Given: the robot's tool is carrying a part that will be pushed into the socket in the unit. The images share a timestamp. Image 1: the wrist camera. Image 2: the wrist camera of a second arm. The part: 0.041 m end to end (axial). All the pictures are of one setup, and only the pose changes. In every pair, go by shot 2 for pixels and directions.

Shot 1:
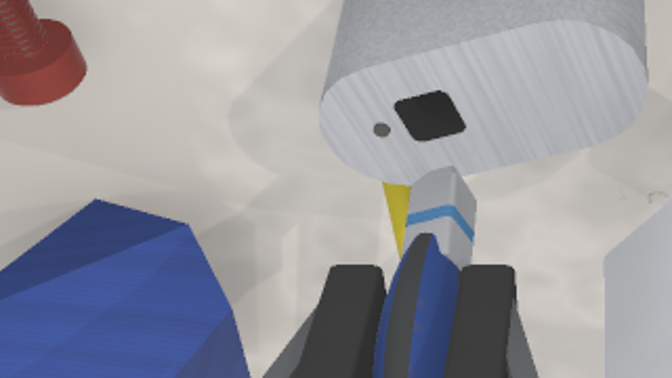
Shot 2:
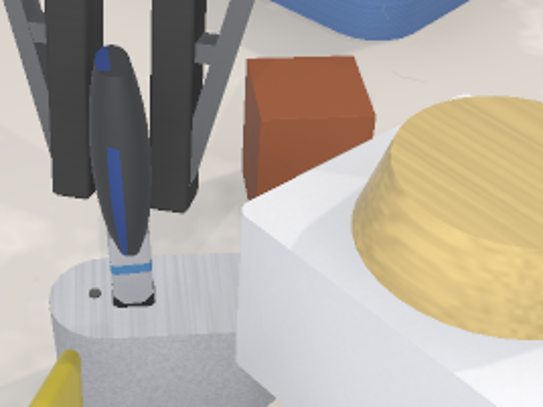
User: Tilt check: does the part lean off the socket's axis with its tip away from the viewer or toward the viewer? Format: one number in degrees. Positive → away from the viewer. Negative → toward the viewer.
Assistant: 2
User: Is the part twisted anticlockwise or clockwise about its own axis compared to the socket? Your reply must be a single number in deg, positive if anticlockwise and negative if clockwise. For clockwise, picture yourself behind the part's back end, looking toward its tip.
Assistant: 3
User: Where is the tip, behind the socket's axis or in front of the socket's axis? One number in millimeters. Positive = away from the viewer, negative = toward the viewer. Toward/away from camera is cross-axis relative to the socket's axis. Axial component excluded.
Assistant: -6
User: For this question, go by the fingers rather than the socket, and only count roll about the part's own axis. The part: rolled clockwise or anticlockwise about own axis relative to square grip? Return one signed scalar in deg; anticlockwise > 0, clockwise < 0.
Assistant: 21
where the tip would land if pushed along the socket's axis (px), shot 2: x=134, y=316

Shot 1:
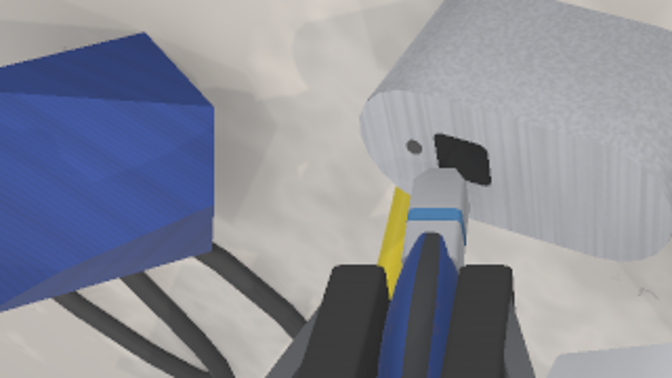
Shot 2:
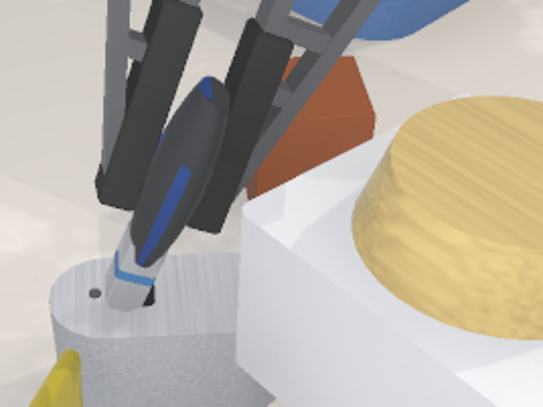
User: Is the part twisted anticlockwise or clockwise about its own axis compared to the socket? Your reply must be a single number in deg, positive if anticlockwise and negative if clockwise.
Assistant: 0
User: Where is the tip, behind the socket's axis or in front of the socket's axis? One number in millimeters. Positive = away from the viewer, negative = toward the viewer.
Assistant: -3
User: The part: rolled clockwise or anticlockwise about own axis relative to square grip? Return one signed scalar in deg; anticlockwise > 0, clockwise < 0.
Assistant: 0
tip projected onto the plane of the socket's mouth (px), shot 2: x=118, y=306

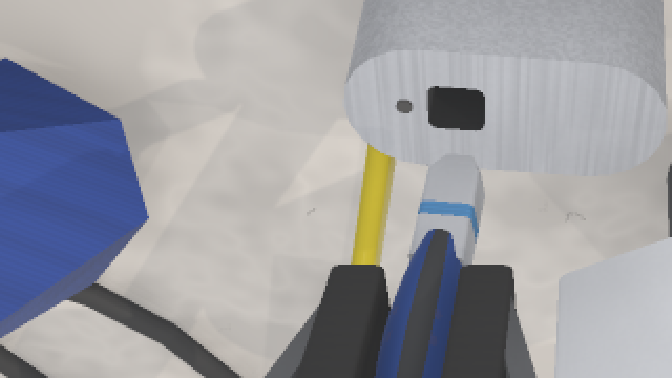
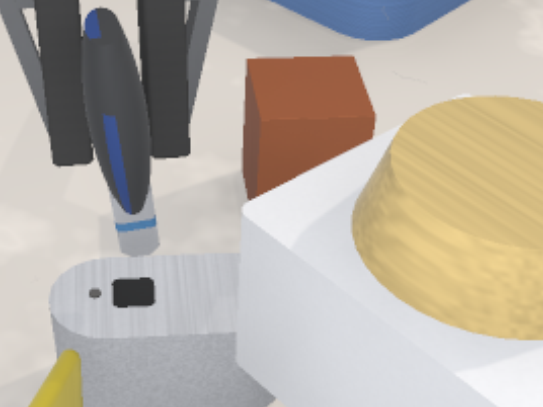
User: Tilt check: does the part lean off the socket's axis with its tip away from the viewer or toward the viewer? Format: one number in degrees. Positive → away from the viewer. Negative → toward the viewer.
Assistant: 8
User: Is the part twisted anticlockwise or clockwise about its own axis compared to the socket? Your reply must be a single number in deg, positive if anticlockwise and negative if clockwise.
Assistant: 5
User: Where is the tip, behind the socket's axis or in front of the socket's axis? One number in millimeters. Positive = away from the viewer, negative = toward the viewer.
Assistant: 0
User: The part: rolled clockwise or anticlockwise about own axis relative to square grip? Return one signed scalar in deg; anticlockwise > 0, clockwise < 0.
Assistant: 0
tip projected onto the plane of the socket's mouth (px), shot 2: x=142, y=291

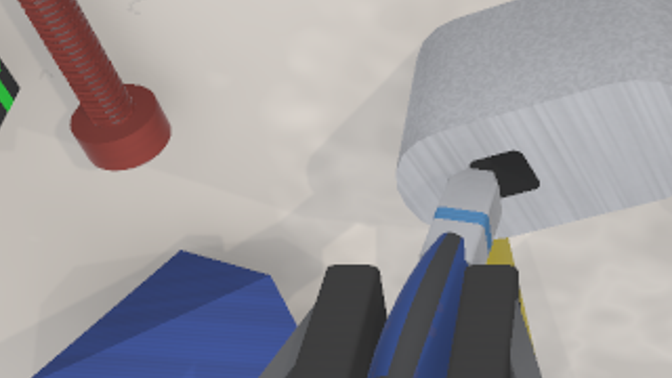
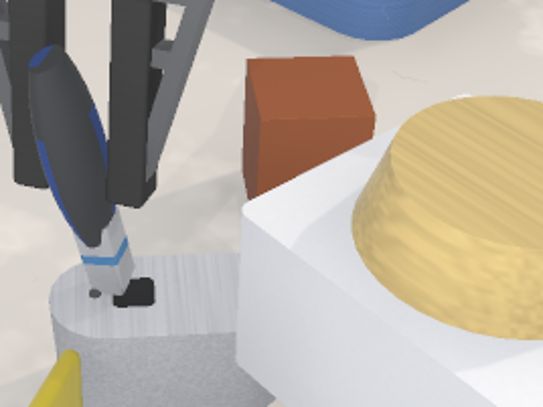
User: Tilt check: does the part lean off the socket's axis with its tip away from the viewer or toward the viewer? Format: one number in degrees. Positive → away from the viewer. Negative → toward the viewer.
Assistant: -2
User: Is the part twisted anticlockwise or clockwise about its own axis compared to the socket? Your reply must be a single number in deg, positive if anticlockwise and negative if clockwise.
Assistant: -21
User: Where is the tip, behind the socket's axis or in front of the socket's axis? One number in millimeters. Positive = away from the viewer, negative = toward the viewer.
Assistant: 1
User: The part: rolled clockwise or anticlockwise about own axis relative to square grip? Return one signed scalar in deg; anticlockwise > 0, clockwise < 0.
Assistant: 0
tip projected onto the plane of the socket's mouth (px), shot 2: x=116, y=290

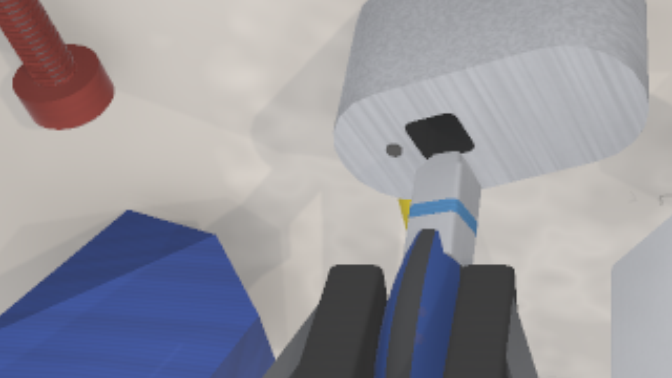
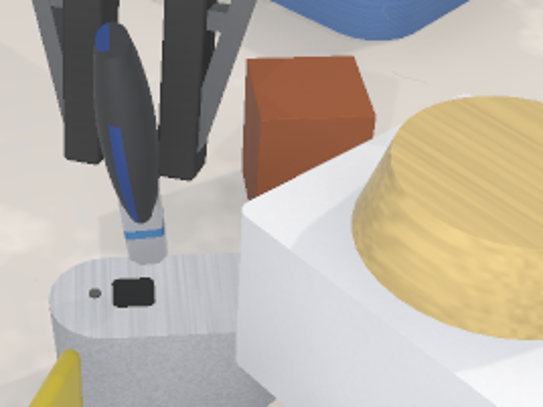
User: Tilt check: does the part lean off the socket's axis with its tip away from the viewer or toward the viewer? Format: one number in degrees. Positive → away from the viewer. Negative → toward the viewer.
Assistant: 8
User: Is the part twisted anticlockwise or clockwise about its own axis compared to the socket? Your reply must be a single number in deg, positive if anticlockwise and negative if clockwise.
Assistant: -1
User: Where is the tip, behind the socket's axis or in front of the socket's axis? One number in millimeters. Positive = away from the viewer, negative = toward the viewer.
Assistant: 2
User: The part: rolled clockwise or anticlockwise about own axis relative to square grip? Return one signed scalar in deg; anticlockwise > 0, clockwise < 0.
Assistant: 19
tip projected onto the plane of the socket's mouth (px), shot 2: x=150, y=285
